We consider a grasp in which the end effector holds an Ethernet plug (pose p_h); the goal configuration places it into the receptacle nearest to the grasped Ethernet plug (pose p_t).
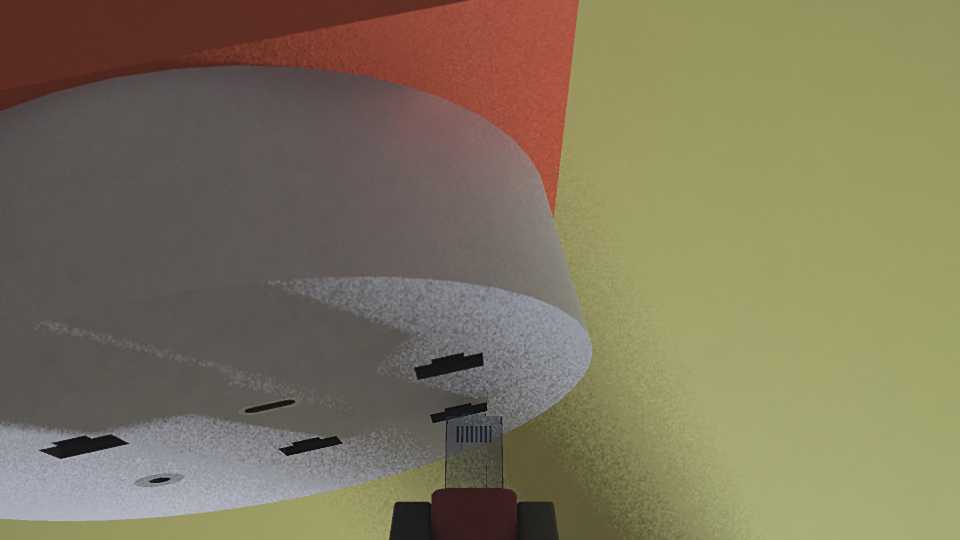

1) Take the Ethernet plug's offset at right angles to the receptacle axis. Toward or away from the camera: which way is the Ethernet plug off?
Toward the camera

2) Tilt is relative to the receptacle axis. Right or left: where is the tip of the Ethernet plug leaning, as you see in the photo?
right

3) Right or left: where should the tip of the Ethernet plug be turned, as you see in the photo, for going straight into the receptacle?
left

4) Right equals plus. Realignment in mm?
-2.8 mm
